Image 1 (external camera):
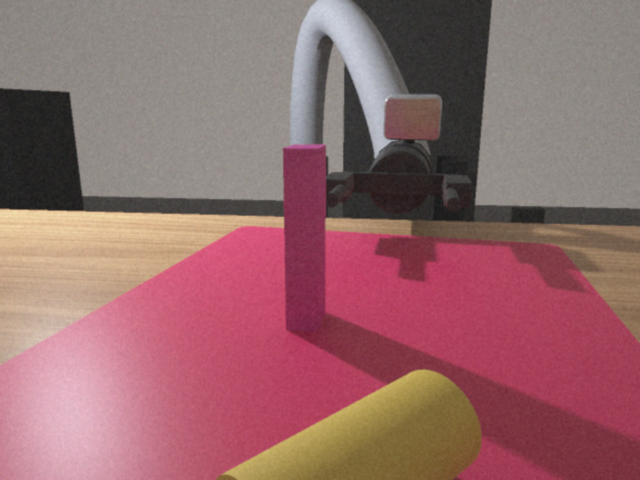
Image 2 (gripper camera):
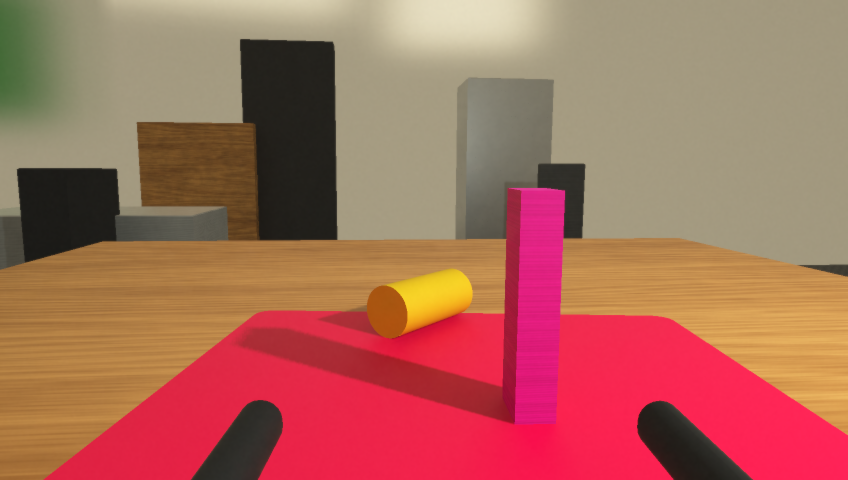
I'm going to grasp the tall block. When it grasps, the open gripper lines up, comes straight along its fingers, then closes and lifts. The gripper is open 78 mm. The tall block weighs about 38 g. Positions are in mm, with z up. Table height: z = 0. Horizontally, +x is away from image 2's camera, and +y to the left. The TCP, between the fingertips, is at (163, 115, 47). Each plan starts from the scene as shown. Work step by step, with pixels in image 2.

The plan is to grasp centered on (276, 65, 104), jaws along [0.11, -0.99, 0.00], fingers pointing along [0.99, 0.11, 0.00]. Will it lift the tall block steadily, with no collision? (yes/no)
Open fingertips: (472, 166) and (657, 167)
Their height above the table: 104 mm
Way in: clear.
Between the pads: nothing. They close 4 mm to the side of it.
Answer: no

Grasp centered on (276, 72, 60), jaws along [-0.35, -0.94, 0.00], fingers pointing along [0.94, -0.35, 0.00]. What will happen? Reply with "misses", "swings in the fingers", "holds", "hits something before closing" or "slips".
Open fingertips: (457, 265) and (646, 278)
Their height above the table: 60 mm
Way in: clear.
The fingers overlap it by 20 mm from their tips.
Width at the pads: 21 mm
Once gripped, the pads press on it about 10° from head-on.
Weight: about 38 g
Center of mass: (531, 302)
The pads can hold that.
Answer: holds

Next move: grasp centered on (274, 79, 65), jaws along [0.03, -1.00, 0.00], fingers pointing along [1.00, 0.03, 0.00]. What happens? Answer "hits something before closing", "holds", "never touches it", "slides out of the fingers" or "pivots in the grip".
Open fingertips: (435, 259) and (622, 259)
Their height above the table: 65 mm
Way in: clear.
The fingers overlap it by 14 mm from their tips.
Width at the pads: 16 mm
Once gripped, the pads press on it head-on.
Weight: about 38 g
Center of mass: (531, 302)
The pads can hold that.
Answer: holds
